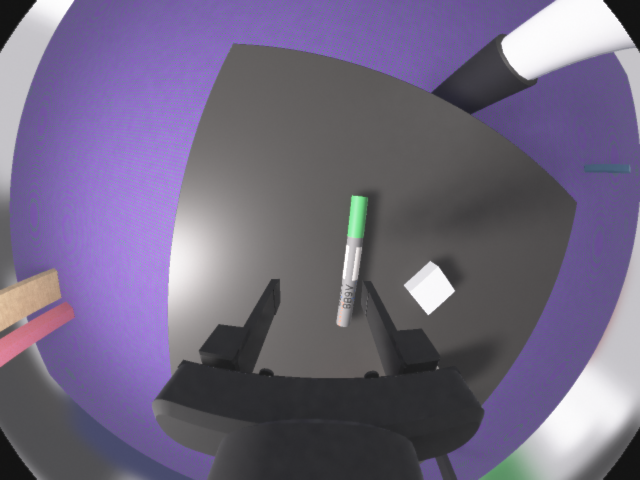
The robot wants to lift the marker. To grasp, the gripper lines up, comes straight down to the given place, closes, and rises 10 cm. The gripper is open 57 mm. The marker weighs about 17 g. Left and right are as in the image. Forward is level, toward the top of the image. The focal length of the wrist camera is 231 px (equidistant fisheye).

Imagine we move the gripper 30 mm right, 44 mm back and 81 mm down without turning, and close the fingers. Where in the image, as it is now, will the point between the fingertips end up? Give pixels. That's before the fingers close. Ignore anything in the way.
(349, 298)

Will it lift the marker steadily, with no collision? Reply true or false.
true
